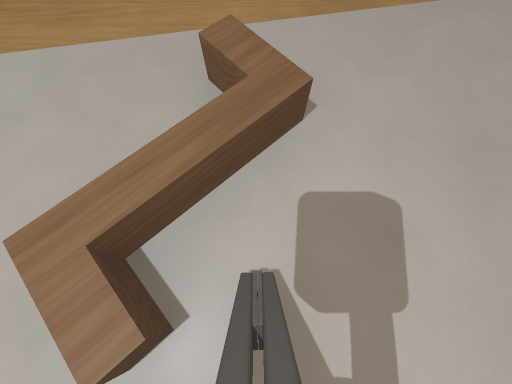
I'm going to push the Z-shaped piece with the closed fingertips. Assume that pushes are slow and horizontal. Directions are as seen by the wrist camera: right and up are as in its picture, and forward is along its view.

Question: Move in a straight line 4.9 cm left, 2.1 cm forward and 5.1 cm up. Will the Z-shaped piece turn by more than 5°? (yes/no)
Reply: yes

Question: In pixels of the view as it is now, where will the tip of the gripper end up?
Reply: (161, 168)
